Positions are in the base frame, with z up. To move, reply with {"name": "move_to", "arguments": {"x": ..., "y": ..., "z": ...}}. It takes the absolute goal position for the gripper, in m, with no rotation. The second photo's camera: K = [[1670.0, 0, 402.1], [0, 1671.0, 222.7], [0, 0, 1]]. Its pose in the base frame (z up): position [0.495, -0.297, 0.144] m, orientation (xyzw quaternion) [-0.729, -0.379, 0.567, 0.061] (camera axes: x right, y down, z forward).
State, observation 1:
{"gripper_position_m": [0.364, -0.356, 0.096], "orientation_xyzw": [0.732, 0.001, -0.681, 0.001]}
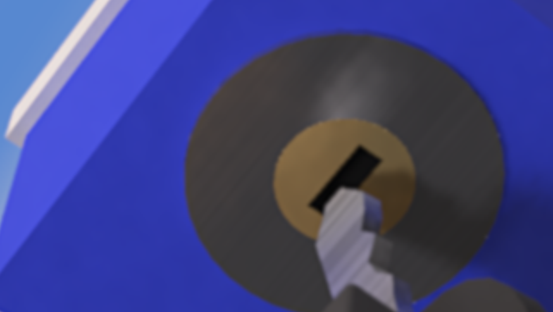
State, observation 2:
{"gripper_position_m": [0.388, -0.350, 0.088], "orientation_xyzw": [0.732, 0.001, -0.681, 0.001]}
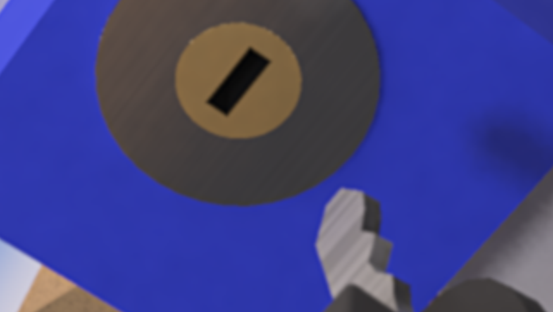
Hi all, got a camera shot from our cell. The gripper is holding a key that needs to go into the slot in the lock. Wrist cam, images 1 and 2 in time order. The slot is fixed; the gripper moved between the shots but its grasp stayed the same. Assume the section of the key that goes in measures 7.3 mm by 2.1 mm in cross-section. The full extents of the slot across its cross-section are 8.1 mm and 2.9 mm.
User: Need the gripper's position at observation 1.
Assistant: [0.364, -0.356, 0.096]
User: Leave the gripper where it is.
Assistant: {"name": "move_to", "arguments": {"x": 0.388, "y": -0.350, "z": 0.088}}
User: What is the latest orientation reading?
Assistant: [0.732, 0.001, -0.681, 0.001]
